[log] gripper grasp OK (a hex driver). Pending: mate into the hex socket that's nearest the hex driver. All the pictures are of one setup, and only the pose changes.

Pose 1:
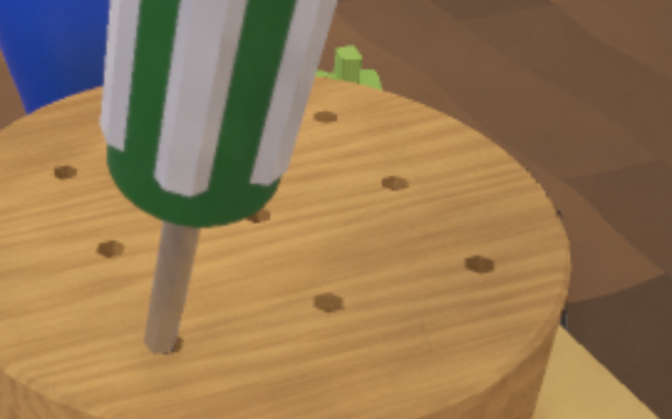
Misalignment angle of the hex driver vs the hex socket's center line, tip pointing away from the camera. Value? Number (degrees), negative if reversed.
16
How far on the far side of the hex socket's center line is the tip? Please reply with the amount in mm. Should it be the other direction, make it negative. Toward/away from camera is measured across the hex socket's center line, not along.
-2.7
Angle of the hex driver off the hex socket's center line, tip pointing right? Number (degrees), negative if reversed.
-6
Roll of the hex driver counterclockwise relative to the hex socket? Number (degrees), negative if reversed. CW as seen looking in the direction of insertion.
-12
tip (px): (159, 342)
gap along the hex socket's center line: 2.5 mm

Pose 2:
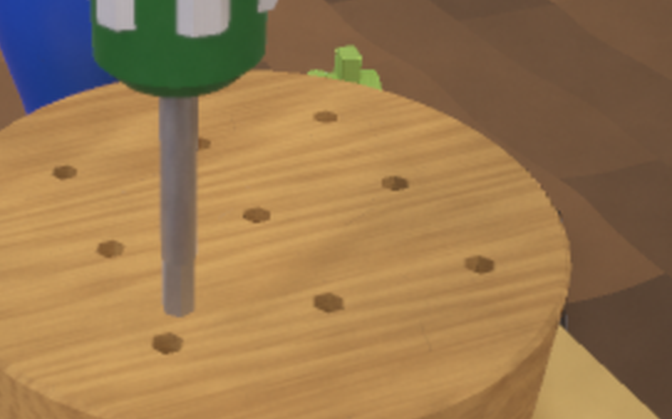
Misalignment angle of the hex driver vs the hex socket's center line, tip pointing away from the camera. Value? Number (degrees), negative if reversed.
-1
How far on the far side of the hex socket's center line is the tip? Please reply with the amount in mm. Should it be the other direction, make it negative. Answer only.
-3.7
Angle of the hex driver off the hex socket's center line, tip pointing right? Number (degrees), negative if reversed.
0
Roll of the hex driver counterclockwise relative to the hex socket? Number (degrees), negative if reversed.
16
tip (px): (178, 308)
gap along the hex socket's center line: 10.2 mm

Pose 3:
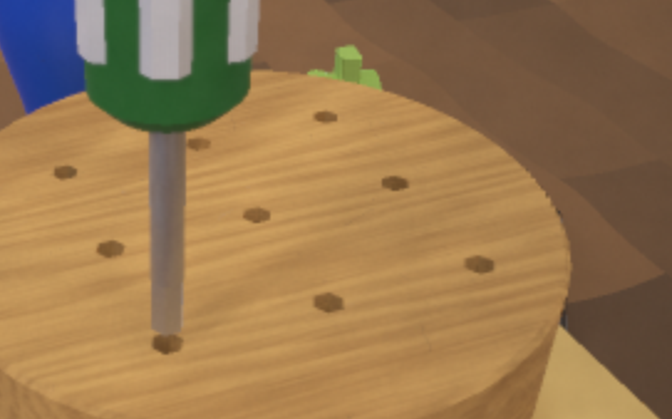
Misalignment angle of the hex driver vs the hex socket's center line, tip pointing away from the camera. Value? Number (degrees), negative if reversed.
0
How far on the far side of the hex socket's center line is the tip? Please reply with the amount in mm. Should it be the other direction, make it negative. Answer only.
0.0
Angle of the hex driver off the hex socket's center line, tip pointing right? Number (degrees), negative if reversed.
0
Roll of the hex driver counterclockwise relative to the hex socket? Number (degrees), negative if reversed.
0
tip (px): (167, 327)
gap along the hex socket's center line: 3.4 mm

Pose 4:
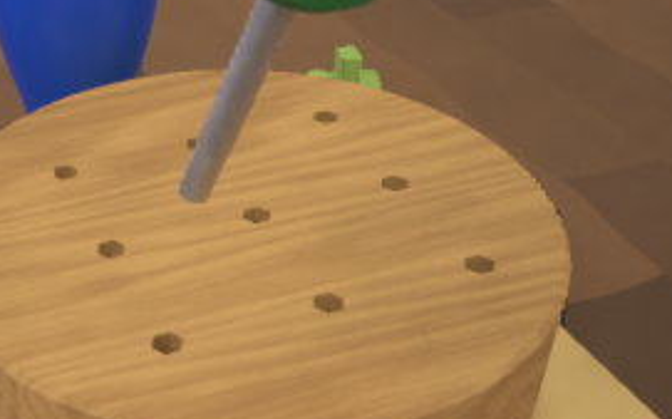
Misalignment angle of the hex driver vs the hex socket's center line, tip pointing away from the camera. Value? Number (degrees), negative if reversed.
11
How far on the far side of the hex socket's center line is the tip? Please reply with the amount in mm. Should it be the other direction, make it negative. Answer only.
6.3
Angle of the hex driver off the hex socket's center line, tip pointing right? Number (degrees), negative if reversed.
-17
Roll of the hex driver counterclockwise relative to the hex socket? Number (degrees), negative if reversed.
0
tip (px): (192, 193)
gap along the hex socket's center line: 24.6 mm

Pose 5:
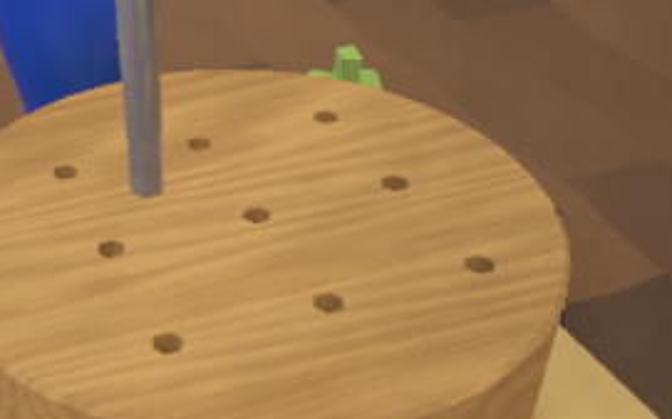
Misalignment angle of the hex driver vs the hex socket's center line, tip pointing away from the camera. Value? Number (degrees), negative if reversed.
0
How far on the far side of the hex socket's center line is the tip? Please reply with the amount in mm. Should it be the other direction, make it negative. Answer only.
1.0
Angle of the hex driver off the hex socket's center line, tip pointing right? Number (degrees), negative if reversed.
2
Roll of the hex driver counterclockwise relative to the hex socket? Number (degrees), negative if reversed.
2
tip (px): (147, 190)
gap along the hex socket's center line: 28.6 mm

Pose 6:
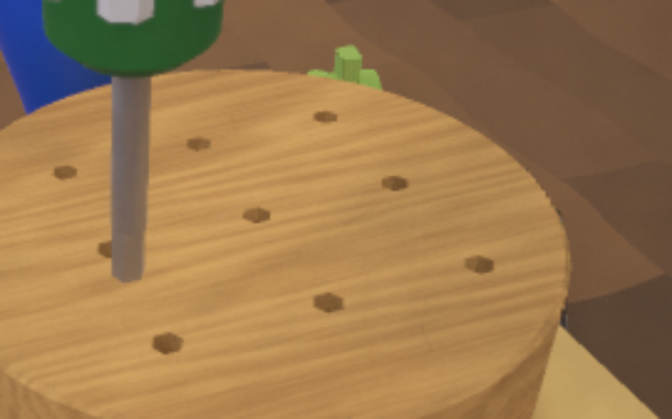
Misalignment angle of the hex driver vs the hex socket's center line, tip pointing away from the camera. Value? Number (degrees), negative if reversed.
6
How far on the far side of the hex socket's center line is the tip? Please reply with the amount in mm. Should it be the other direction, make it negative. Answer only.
-1.9
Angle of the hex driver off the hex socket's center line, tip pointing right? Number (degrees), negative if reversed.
-2
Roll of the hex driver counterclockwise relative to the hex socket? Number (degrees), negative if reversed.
-3
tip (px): (127, 273)
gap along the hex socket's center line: 15.7 mm

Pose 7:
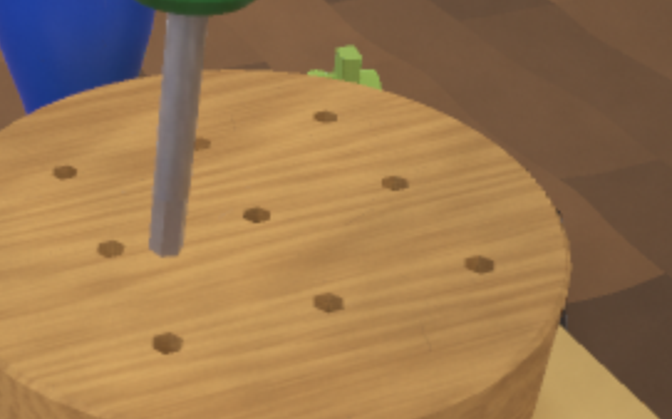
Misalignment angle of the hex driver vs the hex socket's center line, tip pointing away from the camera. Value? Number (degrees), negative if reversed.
-1
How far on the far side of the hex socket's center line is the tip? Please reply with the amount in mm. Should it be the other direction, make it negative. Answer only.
-3.0
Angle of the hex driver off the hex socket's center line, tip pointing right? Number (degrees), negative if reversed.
-4
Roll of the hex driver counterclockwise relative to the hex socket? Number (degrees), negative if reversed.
-9
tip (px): (165, 249)
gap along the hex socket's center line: 20.9 mm

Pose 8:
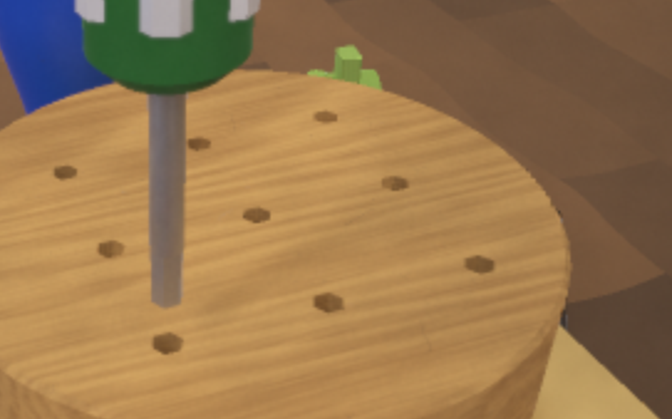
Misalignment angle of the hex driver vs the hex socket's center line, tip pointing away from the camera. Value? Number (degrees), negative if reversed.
0
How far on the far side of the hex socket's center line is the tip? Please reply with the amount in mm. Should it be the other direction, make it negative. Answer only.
0.0
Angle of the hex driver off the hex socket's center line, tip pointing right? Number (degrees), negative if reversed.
0
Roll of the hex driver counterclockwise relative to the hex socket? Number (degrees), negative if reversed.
0
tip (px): (166, 299)
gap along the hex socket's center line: 9.0 mm
